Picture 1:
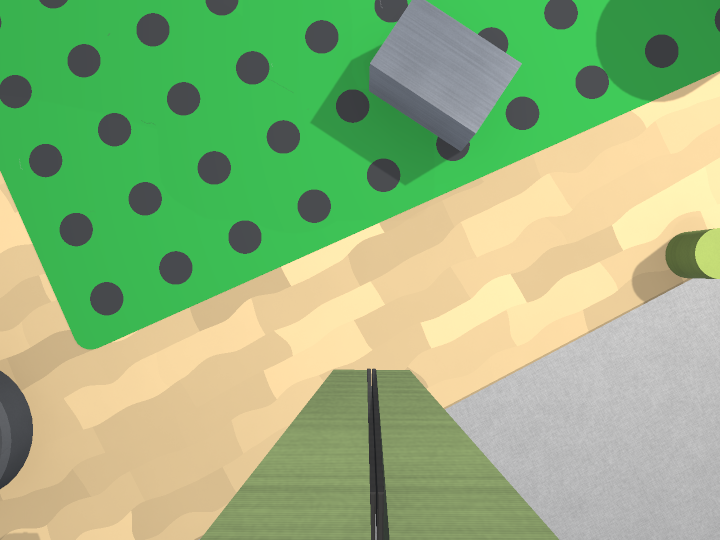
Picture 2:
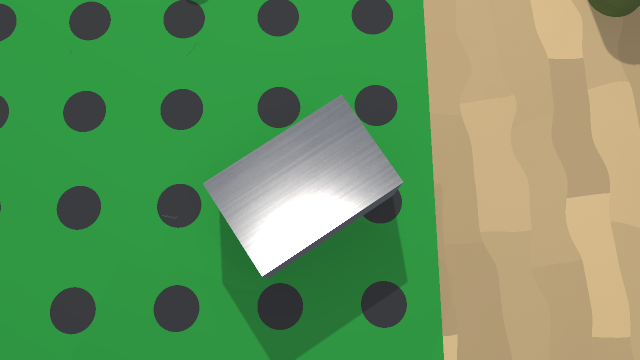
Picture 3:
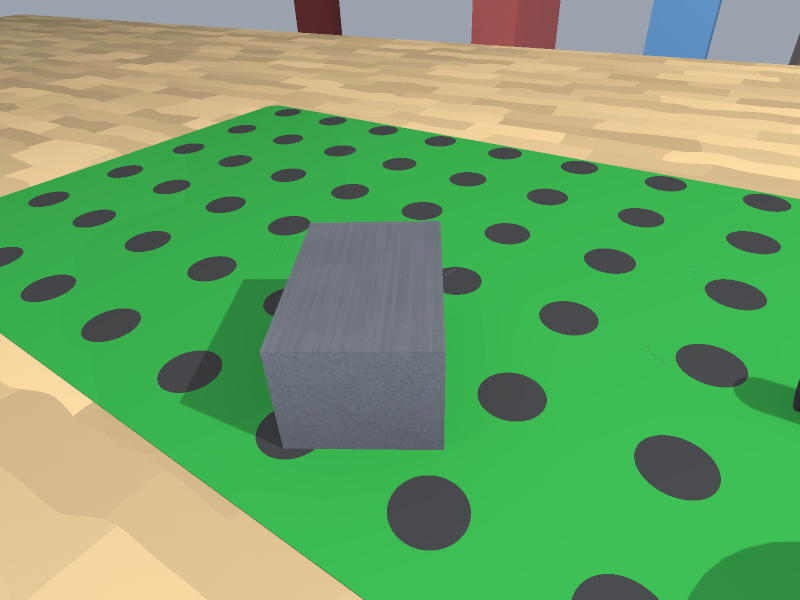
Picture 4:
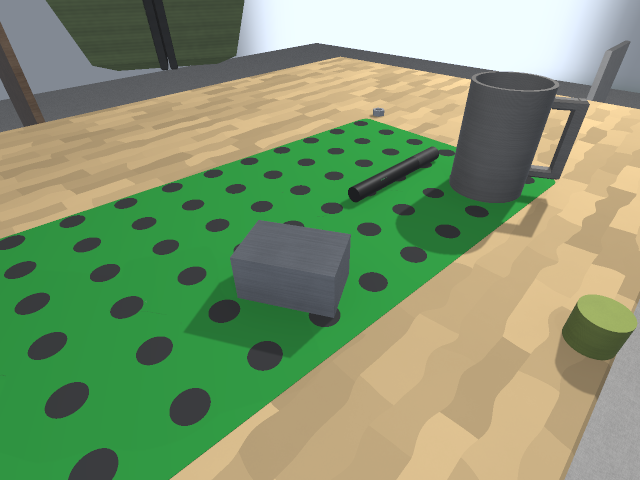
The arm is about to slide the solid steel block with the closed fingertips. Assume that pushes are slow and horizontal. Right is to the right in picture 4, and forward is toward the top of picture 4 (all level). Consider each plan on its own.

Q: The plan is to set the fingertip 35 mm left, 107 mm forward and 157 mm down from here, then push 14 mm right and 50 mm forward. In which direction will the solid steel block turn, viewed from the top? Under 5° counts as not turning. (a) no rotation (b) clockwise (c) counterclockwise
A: b

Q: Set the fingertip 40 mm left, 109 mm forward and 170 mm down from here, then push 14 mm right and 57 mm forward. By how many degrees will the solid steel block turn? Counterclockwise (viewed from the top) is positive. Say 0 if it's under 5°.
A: -44

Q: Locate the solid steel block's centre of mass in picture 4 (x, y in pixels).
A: [294, 266]
